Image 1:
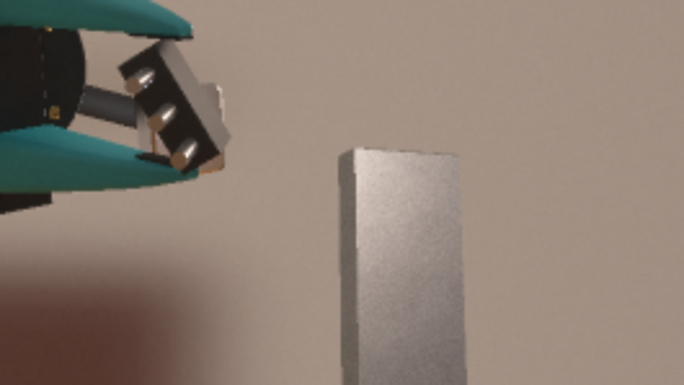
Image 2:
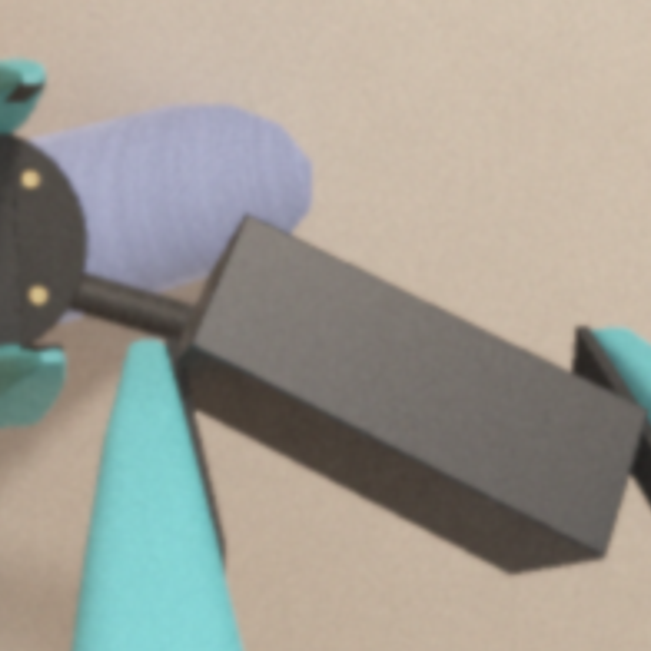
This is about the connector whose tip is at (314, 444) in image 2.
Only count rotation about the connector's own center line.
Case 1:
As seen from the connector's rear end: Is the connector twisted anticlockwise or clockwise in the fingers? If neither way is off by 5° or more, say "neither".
clockwise
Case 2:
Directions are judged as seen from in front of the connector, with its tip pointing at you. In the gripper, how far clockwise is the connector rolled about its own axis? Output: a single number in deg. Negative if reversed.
-29
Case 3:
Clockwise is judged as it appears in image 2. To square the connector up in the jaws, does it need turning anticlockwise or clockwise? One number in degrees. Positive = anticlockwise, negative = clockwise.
+29
